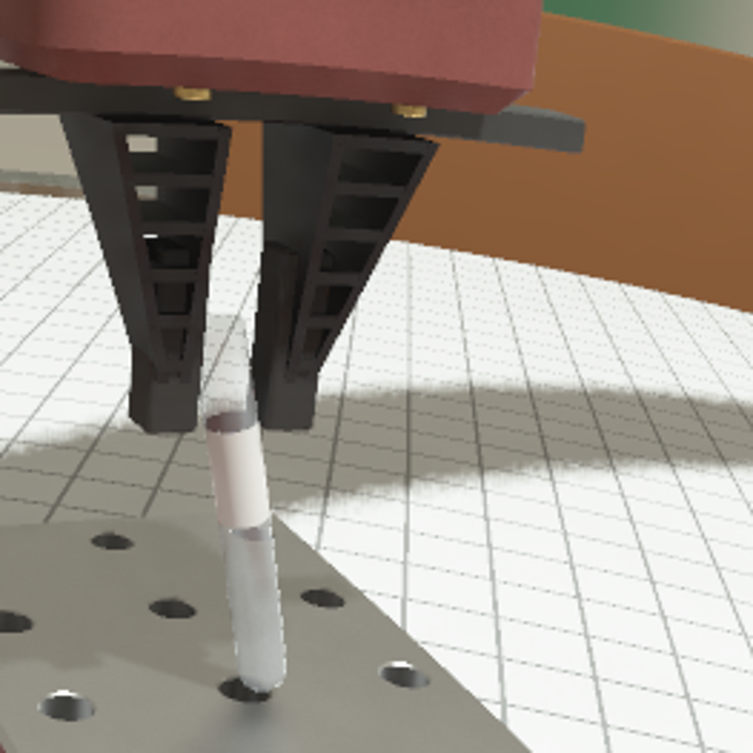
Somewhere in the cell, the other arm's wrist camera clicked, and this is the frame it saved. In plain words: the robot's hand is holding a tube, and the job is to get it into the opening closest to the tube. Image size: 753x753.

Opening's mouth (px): (244, 689)
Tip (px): (263, 687)
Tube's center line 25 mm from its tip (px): (249, 565)
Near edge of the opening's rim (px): (242, 701)
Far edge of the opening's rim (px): (246, 677)
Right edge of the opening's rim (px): (270, 693)
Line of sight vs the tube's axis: 56°
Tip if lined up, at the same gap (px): (245, 682)
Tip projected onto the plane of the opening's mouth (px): (263, 693)
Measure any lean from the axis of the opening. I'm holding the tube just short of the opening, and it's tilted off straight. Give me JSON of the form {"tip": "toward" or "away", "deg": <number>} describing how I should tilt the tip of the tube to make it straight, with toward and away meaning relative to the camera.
{"tip": "toward", "deg": 7}
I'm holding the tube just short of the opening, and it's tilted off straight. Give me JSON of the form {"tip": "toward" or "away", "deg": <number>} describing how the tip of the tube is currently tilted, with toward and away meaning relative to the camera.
{"tip": "away", "deg": 7}
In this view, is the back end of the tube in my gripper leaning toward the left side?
Yes
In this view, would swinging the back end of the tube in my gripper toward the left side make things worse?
Yes
